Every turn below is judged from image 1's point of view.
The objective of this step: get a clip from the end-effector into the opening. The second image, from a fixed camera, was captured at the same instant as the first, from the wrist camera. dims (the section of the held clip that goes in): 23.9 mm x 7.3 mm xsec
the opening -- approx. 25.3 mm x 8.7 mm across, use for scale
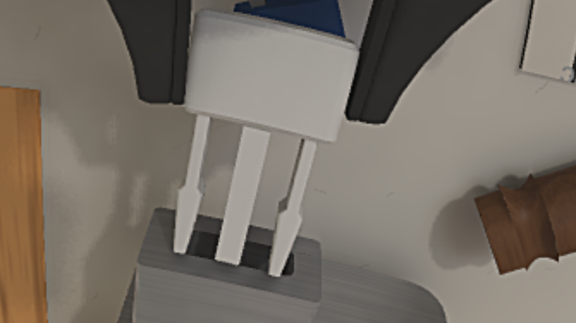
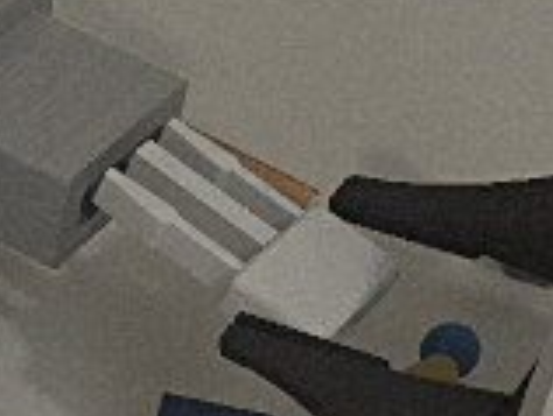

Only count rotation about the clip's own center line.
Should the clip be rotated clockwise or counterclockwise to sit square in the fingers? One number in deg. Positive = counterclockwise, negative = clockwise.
11
